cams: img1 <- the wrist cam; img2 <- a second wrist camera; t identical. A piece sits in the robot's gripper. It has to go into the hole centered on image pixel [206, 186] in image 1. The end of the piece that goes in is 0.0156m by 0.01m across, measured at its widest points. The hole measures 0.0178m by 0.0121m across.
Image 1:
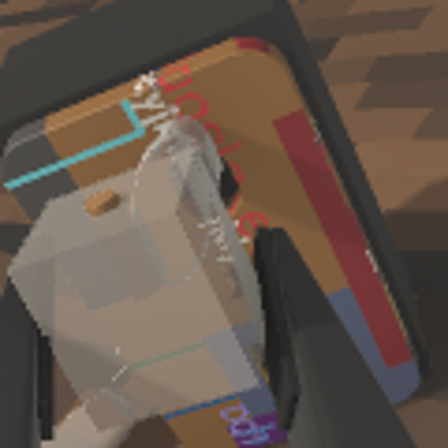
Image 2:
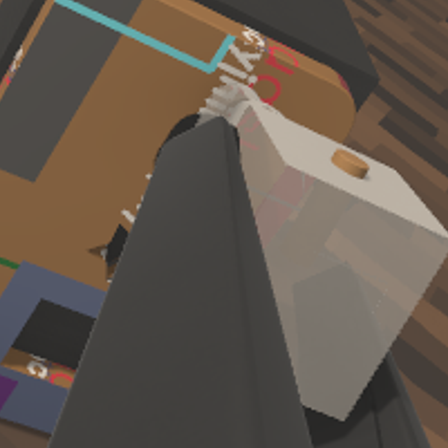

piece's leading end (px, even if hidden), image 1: (191, 151)
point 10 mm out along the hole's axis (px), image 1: (206, 215)
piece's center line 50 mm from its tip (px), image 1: (152, 273)
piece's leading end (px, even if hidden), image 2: (226, 119)
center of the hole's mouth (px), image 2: (193, 152)
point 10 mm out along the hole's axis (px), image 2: (197, 182)
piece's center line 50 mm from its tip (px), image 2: (286, 240)
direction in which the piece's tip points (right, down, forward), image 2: [-0.15, -0.29, 0.95]
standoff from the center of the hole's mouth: 1.7 mm
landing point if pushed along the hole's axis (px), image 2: (225, 115)
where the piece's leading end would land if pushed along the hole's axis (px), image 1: (191, 146)
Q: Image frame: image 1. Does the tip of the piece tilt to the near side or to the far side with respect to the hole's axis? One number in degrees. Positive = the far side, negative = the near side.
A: 10
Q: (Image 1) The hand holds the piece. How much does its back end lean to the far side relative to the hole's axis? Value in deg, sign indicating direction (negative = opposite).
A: -10
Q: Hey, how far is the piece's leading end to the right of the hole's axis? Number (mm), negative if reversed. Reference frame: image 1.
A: -2.9
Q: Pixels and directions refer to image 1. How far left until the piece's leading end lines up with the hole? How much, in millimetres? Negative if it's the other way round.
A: -2.9
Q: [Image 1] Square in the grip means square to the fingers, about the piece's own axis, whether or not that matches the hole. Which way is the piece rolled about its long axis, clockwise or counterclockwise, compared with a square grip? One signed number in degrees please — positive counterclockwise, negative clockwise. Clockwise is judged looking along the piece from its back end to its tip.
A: 25
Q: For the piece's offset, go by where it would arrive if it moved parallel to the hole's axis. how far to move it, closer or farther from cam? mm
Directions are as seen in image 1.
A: farther, 9.7 mm
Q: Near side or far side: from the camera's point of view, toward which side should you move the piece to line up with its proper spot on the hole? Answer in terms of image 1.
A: Far side
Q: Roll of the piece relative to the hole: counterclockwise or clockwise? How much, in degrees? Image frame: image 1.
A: 0°
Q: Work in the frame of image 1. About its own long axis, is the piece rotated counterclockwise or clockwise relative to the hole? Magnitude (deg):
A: 0°
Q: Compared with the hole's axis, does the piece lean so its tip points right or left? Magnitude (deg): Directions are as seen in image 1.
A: right, 7°
